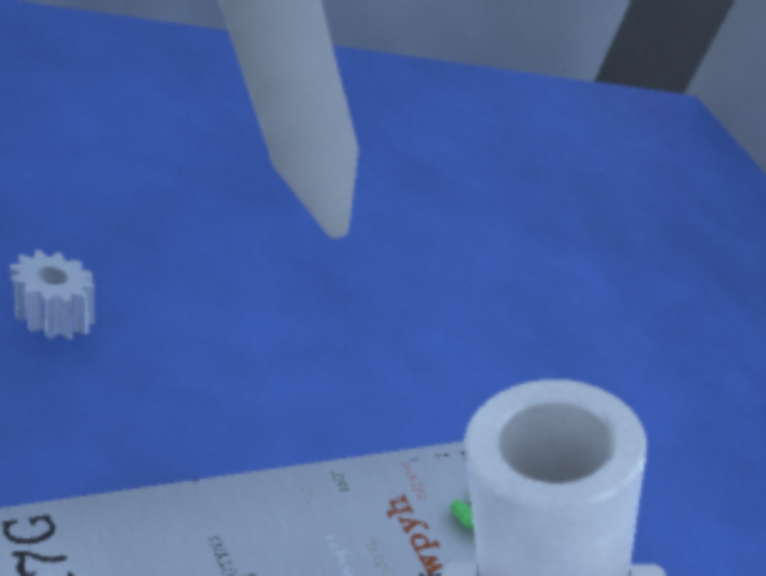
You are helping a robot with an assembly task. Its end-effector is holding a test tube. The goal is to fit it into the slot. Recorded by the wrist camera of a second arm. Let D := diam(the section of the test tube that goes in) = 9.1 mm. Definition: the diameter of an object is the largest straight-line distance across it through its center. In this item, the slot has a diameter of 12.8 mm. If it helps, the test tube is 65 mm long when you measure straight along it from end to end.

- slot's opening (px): [555, 437]
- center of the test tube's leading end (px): [338, 233]
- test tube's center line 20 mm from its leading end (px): [276, 23]
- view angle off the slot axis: 46 degrees
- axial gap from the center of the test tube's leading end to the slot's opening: 11.1 mm
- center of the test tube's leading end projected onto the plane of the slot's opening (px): [357, 316]
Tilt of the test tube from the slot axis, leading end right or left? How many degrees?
right, 4 degrees
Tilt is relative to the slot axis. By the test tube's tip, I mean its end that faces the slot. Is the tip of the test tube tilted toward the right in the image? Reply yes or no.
yes
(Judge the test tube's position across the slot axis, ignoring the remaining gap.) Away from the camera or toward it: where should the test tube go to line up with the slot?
Toward it
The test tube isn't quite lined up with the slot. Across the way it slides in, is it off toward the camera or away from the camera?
away
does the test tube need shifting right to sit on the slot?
yes
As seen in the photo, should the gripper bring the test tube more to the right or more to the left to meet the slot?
It should bring it more to the right.
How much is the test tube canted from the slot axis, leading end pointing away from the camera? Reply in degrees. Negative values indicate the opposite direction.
-8
